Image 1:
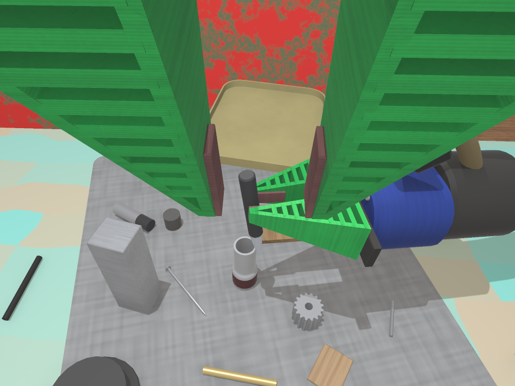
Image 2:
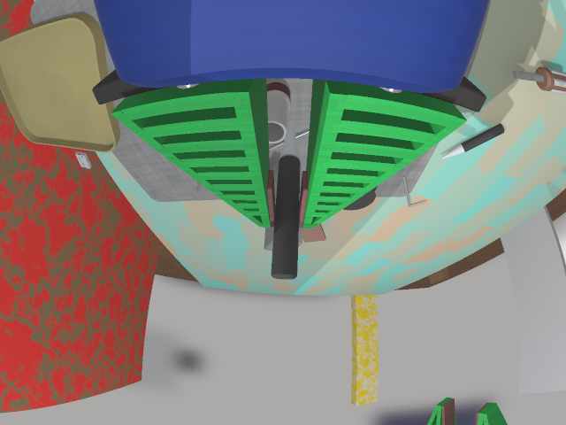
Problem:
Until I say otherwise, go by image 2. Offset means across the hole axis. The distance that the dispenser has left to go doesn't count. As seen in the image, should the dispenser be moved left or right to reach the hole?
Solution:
Left
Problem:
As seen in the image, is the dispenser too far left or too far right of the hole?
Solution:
Too far right
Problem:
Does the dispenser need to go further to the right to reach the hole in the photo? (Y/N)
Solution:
N
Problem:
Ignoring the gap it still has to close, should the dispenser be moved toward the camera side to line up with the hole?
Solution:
No
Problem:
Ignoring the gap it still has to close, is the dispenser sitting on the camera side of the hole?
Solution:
Yes
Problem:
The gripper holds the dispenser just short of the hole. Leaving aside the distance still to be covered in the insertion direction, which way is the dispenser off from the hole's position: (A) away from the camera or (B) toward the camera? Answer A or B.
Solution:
B
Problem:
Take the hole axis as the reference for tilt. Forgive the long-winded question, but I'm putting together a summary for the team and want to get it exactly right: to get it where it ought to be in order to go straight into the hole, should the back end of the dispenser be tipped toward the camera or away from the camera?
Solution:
Toward
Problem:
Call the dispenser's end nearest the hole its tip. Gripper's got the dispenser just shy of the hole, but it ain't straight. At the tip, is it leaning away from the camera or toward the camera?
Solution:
Toward
